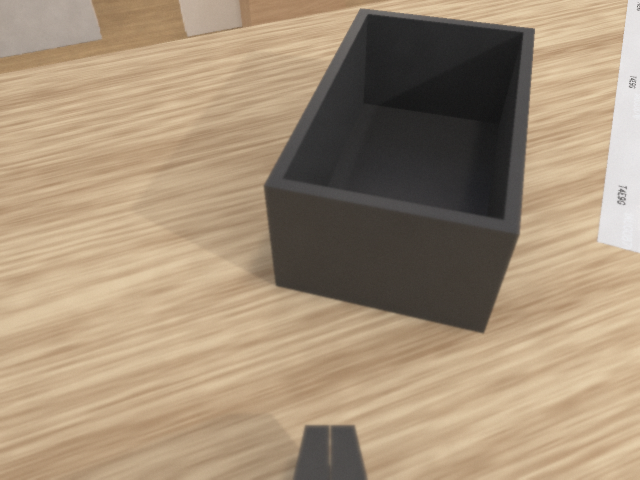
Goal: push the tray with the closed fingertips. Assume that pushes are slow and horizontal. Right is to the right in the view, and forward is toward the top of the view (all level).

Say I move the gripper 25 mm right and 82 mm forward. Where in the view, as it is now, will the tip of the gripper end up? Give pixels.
(400, 215)

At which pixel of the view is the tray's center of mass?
(412, 159)

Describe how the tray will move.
It slides along with almost no turn.

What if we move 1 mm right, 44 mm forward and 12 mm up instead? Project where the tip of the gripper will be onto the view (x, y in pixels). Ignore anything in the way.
(332, 279)

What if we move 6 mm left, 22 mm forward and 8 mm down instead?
(308, 390)
